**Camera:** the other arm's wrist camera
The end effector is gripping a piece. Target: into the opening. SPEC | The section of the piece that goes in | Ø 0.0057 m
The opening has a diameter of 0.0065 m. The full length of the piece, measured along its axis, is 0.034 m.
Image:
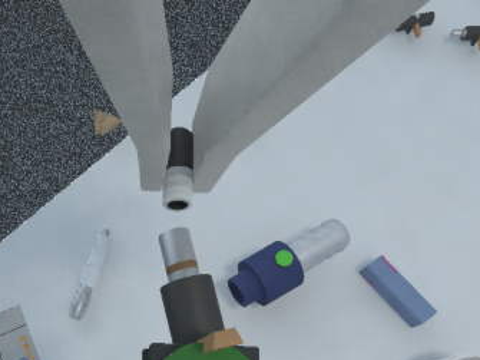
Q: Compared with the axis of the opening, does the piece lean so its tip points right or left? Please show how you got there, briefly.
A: Tip at (173, 233)
20 mm back along its center line: (199, 341)
If it were straight, that would be at (171, 344)
The difference has a component of 28.0 px right
At about 5.78 px/mm, that's 28.0 / 5.78 = 4.8 mm
Its tail end leans asin(4.8 / 20) = 14° that way, so its tip points left
=> Left
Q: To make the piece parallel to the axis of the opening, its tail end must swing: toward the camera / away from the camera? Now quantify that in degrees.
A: Toward, 3°
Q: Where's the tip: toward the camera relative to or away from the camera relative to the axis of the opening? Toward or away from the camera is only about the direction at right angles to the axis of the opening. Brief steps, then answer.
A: Tip at (173, 233), opening at (177, 205)
Gap along the axis ≈ 30.1 mm
Pushed straight in, it lands at (175, 79)
Its miss has a component of 118.2 px toward the camera
Scale that way ≈ 2.27 px/mm
Offset = 118.2 / 2.27 = 52.1 mm
=> Toward
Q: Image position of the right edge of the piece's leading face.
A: (189, 229)
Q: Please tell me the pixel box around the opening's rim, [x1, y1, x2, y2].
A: [167, 200, 188, 209]
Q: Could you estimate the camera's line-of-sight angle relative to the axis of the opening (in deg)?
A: 65°
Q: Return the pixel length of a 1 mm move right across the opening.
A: 3.2
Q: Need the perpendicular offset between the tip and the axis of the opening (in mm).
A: 52.1 mm
